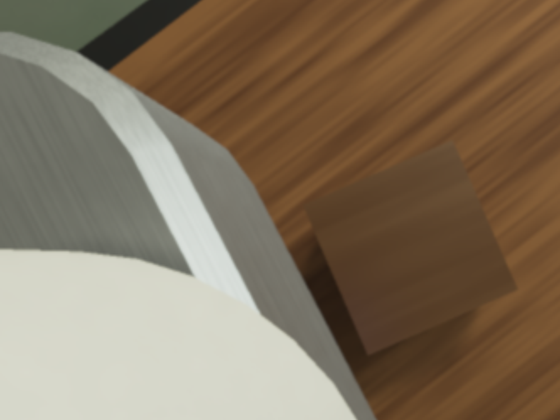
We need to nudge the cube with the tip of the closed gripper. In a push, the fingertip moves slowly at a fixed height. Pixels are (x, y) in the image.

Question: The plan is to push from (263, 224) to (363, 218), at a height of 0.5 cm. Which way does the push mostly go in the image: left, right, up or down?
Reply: right

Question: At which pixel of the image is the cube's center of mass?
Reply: (410, 249)

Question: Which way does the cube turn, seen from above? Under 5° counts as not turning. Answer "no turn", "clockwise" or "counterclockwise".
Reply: clockwise
